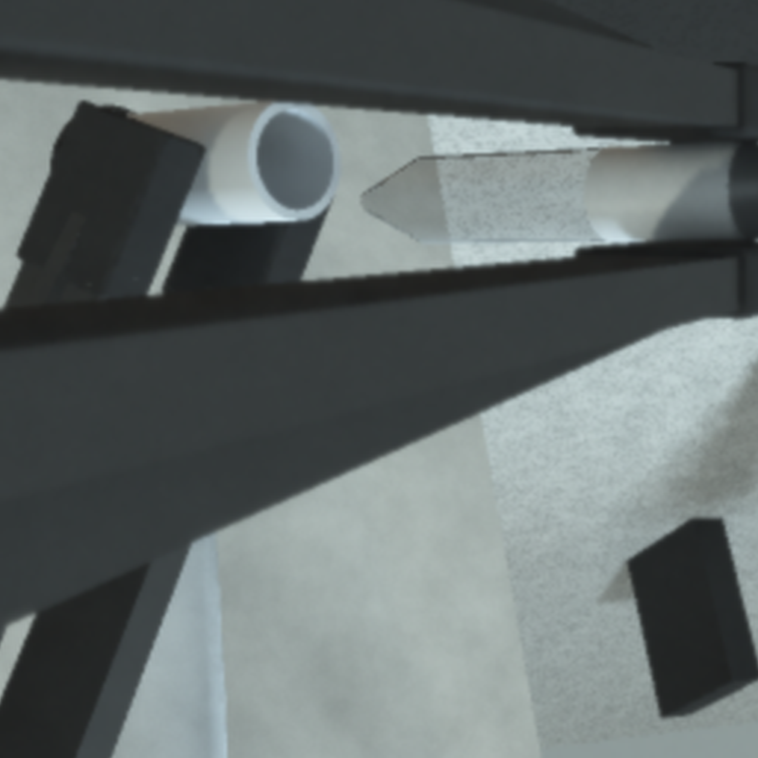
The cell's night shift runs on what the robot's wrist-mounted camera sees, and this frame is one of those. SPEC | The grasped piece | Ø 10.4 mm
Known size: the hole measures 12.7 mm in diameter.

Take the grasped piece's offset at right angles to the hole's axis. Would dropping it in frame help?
No
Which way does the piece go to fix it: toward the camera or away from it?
Away from the camera, 1.5 mm.
